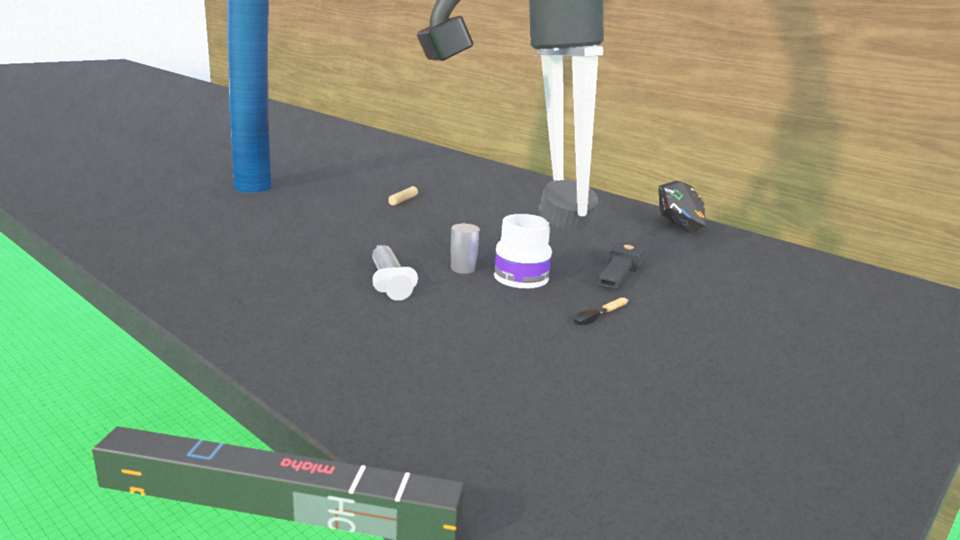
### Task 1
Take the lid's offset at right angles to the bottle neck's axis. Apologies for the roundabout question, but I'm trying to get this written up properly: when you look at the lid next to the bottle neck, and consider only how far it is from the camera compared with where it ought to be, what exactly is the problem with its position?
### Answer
It's too far from the camera
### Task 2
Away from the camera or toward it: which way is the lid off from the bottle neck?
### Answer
away
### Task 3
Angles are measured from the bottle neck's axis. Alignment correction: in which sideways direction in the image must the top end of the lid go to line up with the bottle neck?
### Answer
Left
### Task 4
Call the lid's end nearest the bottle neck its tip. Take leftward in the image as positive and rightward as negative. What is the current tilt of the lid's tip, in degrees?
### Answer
6°
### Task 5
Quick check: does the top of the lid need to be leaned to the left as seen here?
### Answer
Yes.
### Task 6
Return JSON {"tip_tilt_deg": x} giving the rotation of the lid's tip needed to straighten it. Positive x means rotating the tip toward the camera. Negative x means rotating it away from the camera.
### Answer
{"tip_tilt_deg": 17}
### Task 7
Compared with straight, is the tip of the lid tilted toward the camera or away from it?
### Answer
The tip is tilted 17° away from the camera.
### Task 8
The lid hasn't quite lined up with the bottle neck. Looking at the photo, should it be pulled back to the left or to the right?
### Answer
It should be pulled back to the left.
